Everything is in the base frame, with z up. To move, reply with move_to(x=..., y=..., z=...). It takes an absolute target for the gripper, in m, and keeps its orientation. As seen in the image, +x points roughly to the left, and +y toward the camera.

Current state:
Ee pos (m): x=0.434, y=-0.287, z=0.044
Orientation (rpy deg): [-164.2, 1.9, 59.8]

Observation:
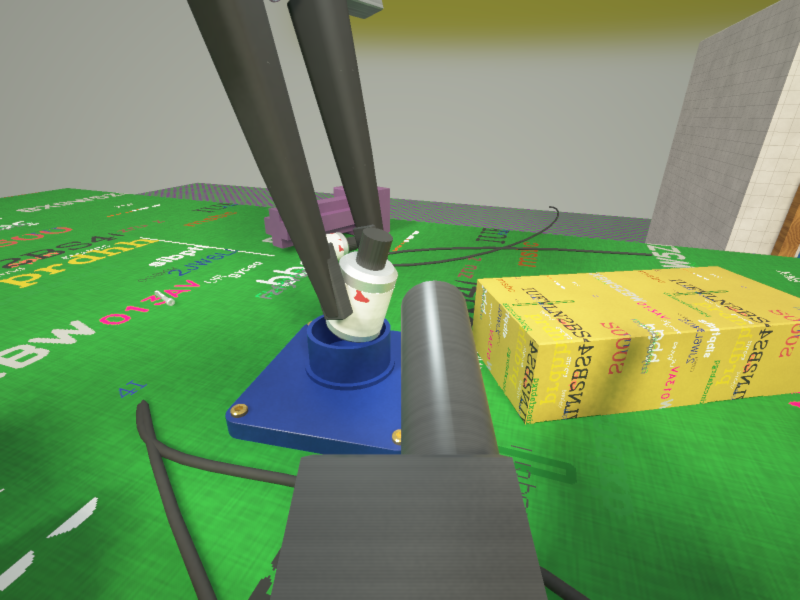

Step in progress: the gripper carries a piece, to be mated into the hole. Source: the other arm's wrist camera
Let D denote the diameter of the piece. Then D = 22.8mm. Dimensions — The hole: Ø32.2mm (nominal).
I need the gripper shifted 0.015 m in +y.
move_to(x=0.434, y=-0.272, z=0.044)
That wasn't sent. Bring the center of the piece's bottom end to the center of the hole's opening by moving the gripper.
move_to(x=0.436, y=-0.295, z=0.040)
